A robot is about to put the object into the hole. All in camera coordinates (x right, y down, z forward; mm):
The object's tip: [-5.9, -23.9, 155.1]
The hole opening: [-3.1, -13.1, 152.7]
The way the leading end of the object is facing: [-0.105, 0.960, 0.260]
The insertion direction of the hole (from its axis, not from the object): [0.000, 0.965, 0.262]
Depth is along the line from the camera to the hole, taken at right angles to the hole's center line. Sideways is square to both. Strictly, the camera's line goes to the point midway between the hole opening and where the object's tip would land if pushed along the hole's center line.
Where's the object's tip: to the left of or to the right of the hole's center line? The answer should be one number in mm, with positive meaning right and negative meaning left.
-2.6

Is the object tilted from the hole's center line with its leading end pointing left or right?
left

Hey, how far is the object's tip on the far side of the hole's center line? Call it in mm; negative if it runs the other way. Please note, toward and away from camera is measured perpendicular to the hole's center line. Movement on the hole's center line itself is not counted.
5.2
